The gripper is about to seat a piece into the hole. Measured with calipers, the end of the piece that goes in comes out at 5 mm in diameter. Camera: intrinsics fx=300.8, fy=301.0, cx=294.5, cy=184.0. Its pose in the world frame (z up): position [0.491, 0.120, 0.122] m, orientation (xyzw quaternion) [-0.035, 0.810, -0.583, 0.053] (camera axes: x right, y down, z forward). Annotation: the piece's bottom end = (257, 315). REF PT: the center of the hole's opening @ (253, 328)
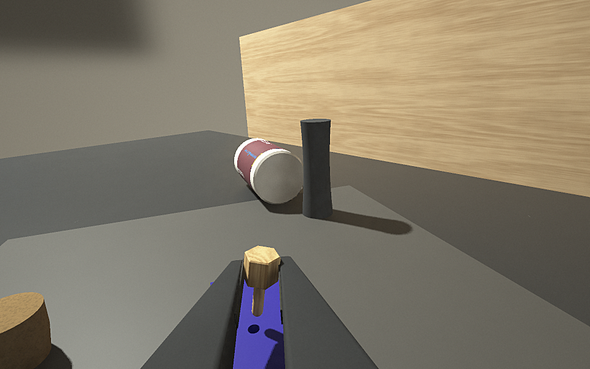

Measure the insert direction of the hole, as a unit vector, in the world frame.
[0.00, 0.00, -1.00]
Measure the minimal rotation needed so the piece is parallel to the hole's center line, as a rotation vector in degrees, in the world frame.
[-2, 9, 0]
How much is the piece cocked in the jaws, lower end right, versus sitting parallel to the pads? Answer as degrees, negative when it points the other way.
-9
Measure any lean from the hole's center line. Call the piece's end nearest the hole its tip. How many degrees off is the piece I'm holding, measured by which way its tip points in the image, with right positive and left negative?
-9°
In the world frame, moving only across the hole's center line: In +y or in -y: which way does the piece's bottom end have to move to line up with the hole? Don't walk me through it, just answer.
+y
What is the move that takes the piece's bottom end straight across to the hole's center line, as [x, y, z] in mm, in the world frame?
[1.6, 1.6, 0.0]
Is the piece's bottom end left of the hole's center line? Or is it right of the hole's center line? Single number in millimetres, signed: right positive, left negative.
2
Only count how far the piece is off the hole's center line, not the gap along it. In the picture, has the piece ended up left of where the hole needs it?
No
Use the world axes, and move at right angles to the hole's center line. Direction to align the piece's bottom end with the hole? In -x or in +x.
+x
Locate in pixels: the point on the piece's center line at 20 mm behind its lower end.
(260, 276)
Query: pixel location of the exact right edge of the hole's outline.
(259, 327)
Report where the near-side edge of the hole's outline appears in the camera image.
(254, 333)
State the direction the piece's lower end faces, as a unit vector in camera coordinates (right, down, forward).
[-0.11, 0.95, 0.29]
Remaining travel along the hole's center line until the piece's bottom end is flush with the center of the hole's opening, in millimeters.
6 mm
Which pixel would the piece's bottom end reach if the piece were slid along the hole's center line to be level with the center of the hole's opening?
(258, 326)
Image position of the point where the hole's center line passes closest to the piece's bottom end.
(252, 317)
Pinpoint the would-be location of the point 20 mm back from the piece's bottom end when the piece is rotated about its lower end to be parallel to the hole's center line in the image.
(253, 276)
